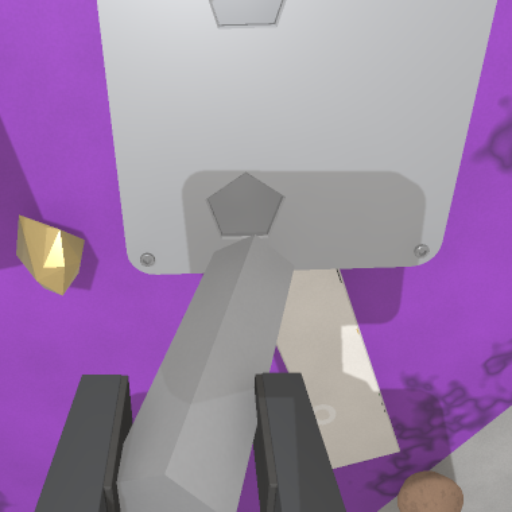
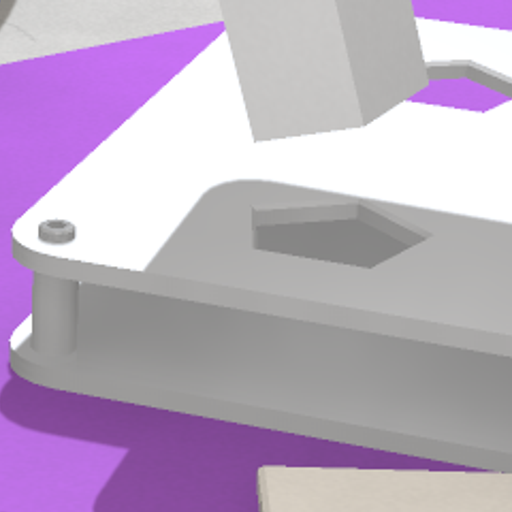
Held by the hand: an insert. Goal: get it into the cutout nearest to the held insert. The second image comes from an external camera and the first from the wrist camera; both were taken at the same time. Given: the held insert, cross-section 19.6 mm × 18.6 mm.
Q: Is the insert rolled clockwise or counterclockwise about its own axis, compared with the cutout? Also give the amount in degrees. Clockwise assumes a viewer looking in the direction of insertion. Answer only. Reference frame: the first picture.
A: 1.7 deg clockwise

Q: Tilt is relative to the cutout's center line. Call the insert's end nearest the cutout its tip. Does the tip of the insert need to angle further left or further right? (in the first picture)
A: Further left

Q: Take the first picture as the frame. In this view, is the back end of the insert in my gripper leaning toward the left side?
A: Yes

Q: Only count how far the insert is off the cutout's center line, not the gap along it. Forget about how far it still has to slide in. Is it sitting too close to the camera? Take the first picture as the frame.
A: No

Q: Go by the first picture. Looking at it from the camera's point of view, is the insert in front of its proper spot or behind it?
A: behind

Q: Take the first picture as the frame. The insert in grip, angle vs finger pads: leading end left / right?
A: Right

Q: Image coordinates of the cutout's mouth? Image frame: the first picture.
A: (245, 209)

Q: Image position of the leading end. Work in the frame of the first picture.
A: (253, 269)

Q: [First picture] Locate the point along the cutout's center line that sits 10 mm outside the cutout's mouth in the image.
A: (248, 229)

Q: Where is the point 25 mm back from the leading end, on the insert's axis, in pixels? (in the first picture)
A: (227, 343)

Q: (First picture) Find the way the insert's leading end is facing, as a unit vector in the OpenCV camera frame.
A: [0.28, -0.49, 0.83]

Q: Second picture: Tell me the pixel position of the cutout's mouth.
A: (333, 230)

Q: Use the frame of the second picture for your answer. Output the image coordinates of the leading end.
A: (332, 107)

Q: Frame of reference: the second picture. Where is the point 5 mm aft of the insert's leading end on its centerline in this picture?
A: (321, 61)

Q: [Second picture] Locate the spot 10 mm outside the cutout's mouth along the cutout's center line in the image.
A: (340, 143)

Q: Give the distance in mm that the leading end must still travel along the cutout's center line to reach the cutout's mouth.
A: 16 mm

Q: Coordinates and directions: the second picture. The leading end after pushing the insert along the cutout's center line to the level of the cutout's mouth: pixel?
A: (320, 253)

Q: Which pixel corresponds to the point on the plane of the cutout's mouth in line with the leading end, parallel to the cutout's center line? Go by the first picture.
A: (247, 233)

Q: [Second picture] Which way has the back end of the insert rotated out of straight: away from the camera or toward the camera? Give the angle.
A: Away from the camera, 2.5°

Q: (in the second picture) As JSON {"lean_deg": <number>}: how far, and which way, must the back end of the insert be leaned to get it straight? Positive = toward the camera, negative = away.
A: {"lean_deg": 2.5}

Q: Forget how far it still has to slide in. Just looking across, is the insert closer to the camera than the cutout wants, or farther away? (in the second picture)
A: closer

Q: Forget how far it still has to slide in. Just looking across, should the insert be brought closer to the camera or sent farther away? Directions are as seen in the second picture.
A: farther away
